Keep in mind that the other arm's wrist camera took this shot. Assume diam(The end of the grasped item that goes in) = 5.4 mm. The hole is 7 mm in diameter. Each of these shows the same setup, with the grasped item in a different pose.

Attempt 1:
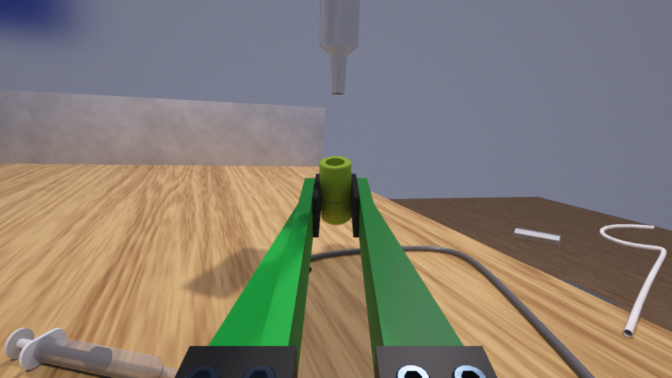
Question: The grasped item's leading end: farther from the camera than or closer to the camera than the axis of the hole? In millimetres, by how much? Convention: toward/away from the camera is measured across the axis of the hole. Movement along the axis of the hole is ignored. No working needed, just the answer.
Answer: 0 mm
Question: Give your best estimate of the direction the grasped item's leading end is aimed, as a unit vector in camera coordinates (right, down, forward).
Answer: [-0.02, 0.94, 0.34]
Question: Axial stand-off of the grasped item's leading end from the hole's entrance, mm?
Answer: 25 mm

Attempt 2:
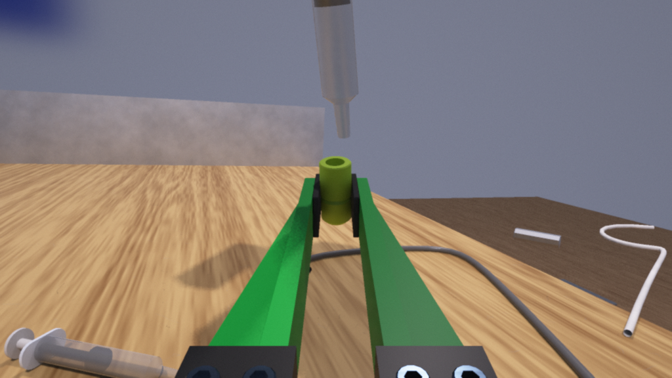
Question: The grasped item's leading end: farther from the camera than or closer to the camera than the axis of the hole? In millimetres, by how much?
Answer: Farther, 2 mm
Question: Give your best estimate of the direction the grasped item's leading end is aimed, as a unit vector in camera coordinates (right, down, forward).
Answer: [0.09, 0.89, 0.44]
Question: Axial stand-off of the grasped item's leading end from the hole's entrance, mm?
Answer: 9 mm

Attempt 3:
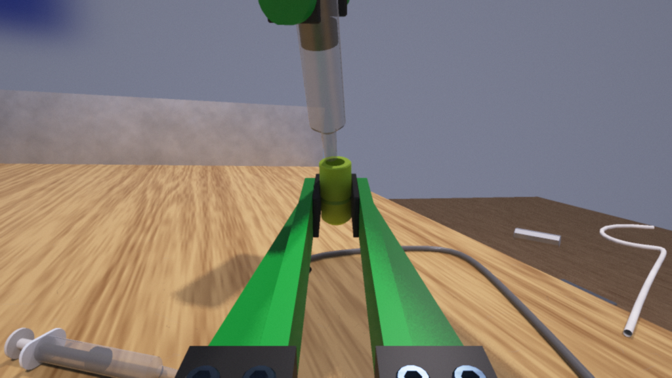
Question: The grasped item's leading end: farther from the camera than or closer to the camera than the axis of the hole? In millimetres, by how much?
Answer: Farther, 2 mm
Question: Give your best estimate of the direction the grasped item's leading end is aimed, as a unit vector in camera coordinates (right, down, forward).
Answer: [0.07, 0.75, 0.66]
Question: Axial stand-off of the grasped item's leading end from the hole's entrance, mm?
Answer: 1 mm
